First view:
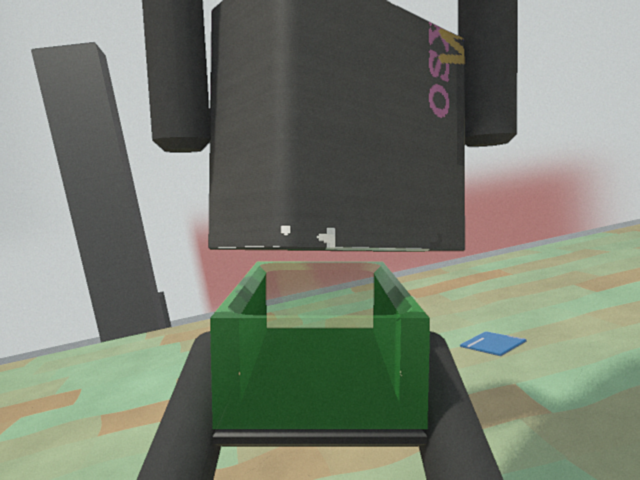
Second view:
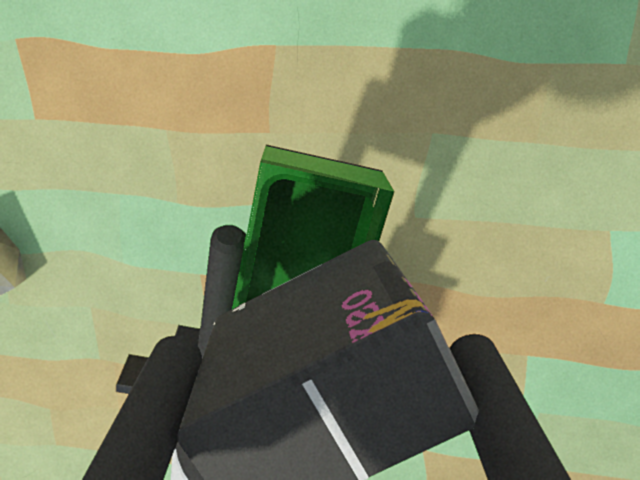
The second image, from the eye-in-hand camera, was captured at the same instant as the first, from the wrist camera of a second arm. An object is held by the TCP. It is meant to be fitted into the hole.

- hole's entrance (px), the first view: (319, 281)
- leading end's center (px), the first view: (344, 250)
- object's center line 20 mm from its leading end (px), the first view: (344, 158)
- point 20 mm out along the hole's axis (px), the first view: (319, 196)
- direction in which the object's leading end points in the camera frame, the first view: [-0.01, 1.00, -0.03]
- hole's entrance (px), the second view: (303, 277)
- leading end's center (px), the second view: (315, 318)
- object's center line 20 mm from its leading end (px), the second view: (320, 353)
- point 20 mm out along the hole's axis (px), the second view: (303, 313)
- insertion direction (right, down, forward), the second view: [-0.03, -0.39, 0.92]
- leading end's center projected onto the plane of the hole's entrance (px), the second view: (315, 303)
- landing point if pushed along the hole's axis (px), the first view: (344, 289)
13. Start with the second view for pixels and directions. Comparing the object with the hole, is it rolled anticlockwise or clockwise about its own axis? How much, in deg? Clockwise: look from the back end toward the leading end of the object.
51° clockwise
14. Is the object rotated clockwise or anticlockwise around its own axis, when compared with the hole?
clockwise
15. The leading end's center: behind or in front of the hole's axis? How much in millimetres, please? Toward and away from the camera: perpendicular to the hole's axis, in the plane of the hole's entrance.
9 mm behind
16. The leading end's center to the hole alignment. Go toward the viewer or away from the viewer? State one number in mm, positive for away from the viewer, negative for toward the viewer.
-9
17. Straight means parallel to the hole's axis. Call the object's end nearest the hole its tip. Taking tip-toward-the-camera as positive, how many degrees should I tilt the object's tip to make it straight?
8 degrees
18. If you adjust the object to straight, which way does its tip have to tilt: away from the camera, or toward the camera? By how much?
Toward the camera, 8 degrees
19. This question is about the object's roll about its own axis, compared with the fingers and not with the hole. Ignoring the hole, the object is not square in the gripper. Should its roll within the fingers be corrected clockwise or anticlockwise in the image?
Clockwise
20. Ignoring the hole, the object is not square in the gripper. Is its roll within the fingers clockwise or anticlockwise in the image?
Anticlockwise
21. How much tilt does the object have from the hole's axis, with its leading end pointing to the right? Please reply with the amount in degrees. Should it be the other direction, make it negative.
-2
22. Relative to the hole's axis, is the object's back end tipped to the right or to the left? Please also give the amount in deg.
2° right
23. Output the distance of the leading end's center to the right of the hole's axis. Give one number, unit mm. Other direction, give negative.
3
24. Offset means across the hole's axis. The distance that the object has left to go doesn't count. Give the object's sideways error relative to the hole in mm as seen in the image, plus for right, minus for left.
+3 mm
